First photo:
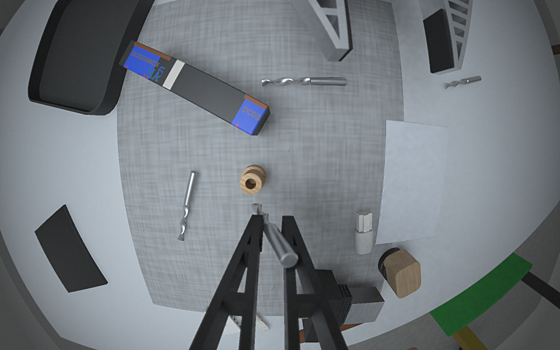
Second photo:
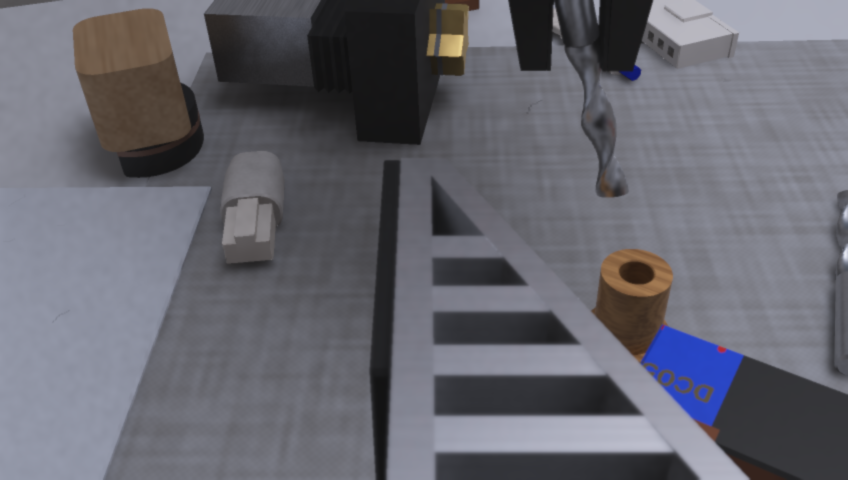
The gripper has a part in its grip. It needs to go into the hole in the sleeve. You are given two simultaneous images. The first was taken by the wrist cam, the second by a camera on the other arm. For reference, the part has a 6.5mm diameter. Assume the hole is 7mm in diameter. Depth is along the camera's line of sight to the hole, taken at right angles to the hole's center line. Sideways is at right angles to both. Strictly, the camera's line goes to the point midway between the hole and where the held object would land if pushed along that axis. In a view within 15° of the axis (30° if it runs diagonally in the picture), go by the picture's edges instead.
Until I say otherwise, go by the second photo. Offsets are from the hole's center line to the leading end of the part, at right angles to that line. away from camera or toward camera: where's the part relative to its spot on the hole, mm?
away from camera, 10 mm

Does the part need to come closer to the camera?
Yes.

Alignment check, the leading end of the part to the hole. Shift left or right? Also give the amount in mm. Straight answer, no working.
right, 7 mm

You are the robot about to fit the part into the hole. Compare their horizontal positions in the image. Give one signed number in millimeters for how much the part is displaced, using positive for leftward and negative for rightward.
+7 mm
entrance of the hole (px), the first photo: (250, 183)
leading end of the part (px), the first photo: (256, 205)
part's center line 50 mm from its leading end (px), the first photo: (279, 243)
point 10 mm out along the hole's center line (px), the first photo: (248, 187)
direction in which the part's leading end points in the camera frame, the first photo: [-0.28, -0.18, 0.94]
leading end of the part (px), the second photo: (612, 192)
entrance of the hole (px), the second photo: (636, 271)
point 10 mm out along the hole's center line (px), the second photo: (643, 233)
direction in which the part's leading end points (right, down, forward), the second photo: [0.29, 0.74, 0.61]
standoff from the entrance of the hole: 12 mm
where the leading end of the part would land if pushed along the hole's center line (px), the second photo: (606, 237)
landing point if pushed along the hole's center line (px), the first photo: (258, 200)
